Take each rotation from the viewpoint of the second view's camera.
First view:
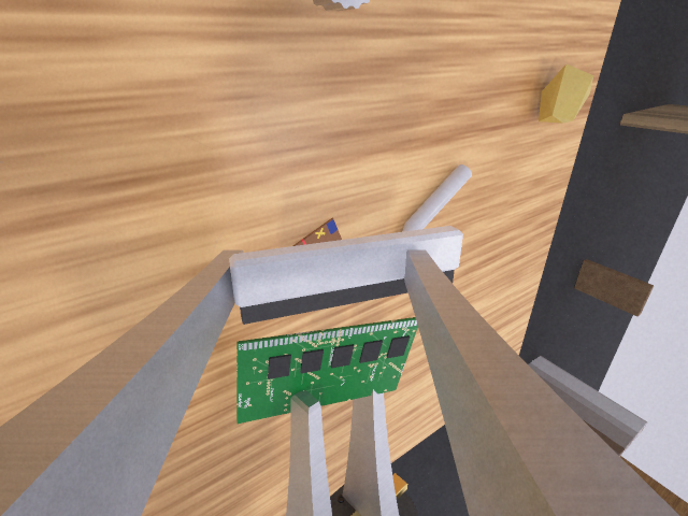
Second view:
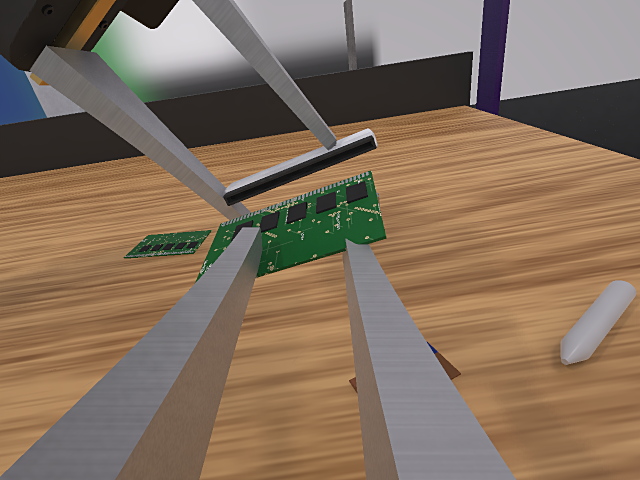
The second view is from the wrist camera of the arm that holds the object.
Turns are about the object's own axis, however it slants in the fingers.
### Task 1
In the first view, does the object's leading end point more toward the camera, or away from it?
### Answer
toward

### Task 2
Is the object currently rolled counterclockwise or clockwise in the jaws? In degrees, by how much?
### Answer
22° counterclockwise
